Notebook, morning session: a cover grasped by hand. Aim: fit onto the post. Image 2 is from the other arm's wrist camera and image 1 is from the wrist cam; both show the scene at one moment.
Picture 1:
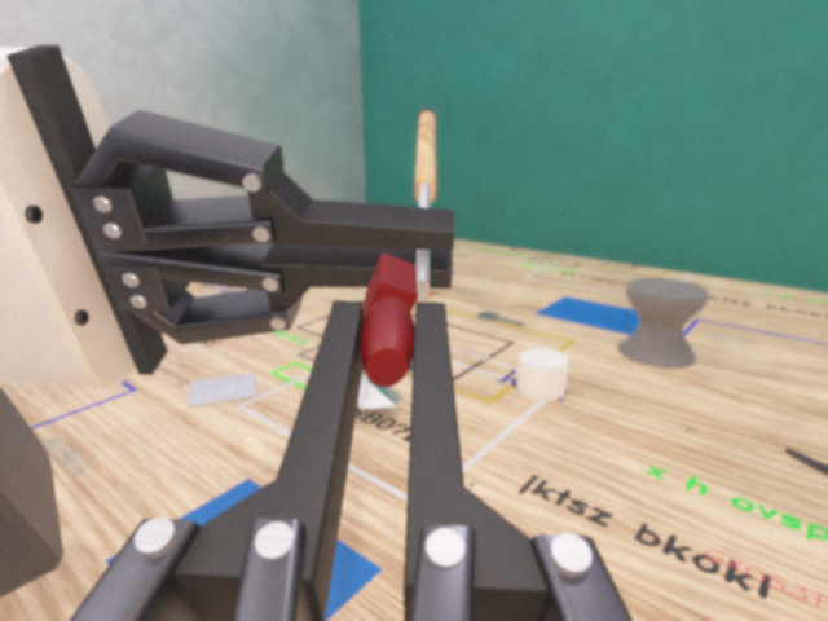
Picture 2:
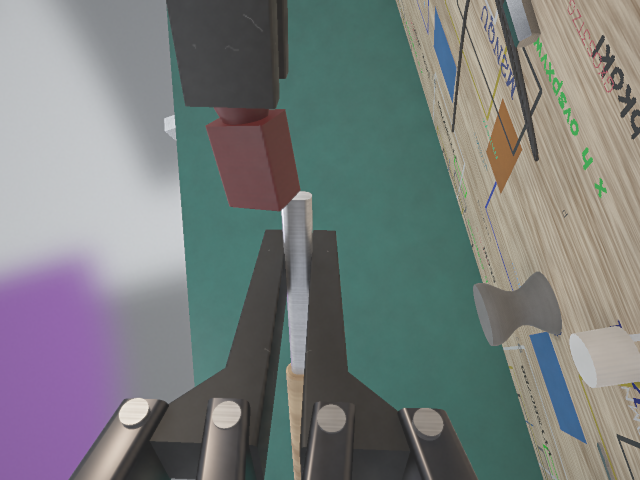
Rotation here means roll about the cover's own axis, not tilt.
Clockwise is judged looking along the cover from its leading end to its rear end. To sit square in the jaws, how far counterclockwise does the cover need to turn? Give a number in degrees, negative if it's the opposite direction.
-22

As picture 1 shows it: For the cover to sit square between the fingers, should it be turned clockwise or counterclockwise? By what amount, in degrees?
22° counterclockwise
